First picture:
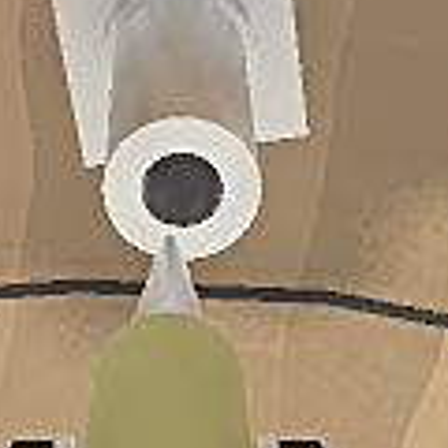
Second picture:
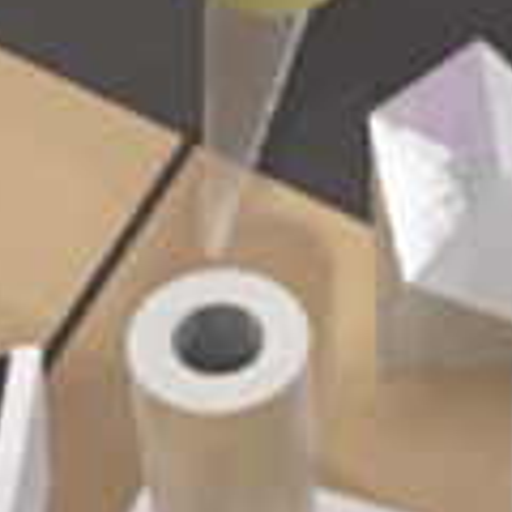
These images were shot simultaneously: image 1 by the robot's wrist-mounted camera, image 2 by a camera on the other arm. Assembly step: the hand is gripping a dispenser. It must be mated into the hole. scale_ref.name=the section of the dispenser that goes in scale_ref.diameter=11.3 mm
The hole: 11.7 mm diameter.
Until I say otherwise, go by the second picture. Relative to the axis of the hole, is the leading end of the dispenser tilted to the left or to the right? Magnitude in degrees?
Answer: 9° left

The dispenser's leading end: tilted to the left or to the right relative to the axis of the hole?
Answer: Left

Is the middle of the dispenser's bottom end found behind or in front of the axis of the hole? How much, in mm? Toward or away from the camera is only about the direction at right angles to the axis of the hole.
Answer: 2 mm behind

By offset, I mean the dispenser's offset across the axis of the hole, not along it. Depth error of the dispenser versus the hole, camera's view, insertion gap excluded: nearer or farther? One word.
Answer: farther

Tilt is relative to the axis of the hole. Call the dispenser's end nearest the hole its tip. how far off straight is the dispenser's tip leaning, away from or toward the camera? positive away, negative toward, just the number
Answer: +6°
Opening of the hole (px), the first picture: (182, 190)
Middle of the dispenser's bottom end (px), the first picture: (169, 243)
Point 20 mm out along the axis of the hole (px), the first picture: (183, 258)
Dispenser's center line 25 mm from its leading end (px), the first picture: (169, 305)
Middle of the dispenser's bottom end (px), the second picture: (211, 250)
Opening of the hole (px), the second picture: (218, 339)
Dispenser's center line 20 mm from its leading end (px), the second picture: (231, 143)
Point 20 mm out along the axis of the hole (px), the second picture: (208, 228)
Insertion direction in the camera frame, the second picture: [0.04, 0.70, 0.71]
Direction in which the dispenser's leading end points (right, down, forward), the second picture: [-0.14, 0.63, 0.77]
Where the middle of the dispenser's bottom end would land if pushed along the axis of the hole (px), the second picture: (218, 326)
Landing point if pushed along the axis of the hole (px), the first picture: (169, 196)

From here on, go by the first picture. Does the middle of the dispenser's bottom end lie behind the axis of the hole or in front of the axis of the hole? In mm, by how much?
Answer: 1 mm behind
